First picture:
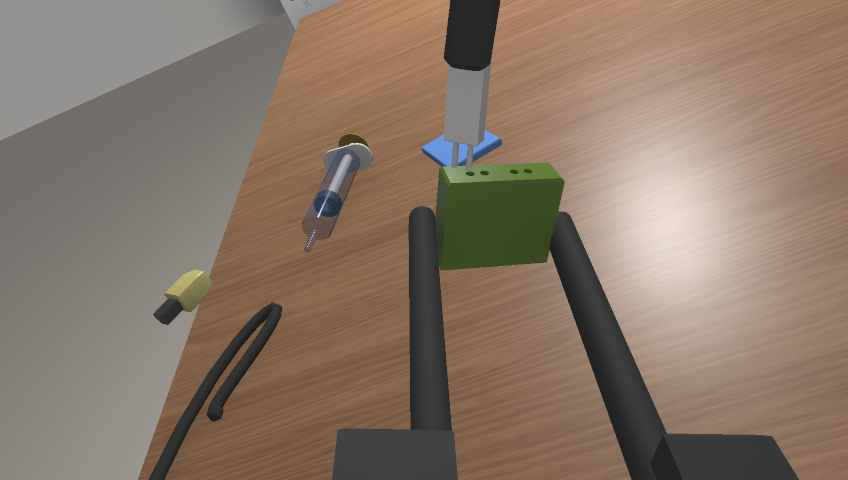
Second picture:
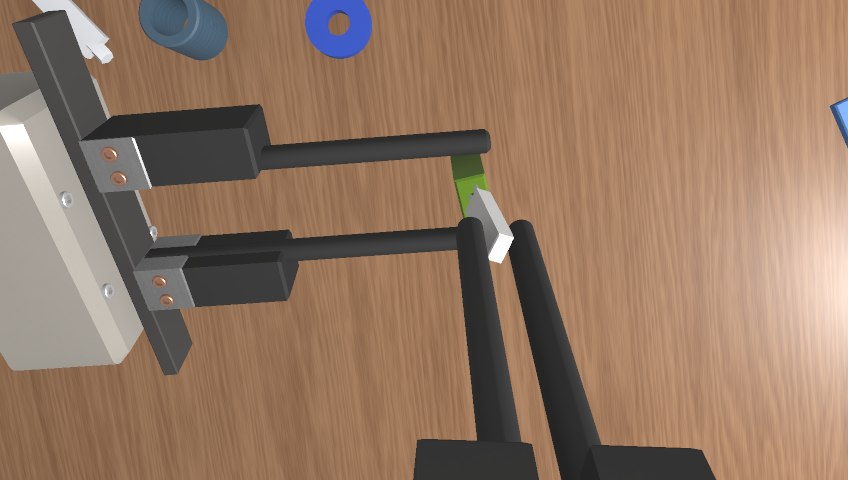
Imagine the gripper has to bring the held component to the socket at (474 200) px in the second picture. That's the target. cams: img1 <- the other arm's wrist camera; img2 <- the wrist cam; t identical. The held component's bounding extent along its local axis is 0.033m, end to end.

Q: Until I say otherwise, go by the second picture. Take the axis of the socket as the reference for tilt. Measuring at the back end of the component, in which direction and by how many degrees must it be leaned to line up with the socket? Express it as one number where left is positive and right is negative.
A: +7°
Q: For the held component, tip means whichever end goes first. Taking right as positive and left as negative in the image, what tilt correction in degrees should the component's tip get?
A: 7°
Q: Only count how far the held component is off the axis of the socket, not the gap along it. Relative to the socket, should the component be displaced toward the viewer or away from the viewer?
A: Away from the viewer
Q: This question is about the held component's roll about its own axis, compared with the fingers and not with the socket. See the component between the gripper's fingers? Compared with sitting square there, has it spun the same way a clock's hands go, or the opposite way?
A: It has spun the same way as a clock's hands, by 18°.
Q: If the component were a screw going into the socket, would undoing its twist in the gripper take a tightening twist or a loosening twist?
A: It would take a loosening twist of 18 degrees.
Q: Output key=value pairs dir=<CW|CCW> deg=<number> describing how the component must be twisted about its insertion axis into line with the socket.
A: dir=CCW deg=36
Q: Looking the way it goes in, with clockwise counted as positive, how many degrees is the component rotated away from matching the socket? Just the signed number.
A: +36
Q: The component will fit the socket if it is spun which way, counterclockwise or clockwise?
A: counterclockwise
